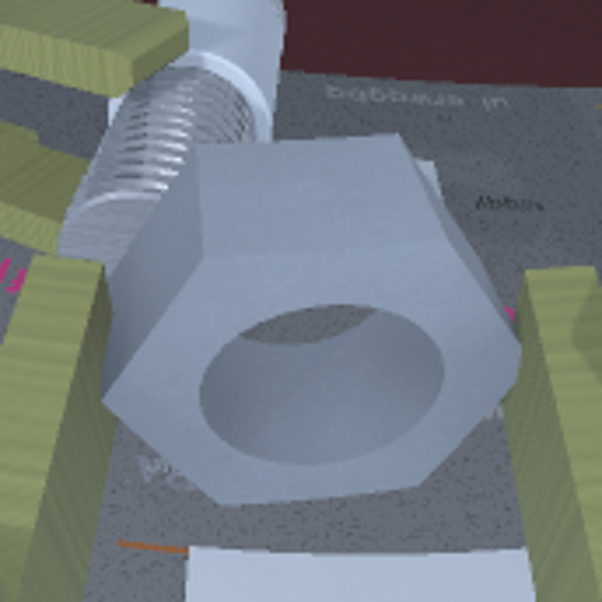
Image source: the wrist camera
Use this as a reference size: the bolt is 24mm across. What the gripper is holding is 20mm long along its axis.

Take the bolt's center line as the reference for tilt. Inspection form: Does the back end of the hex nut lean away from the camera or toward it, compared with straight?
The back end leans 2° away from the camera.
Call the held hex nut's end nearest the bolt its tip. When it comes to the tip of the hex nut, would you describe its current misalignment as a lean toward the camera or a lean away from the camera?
Toward
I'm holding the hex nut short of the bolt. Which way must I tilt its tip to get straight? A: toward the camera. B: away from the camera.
B
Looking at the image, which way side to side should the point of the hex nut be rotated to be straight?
Right
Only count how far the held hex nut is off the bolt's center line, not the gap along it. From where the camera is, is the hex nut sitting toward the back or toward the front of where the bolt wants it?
front
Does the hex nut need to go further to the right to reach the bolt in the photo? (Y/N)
N
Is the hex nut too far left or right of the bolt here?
right
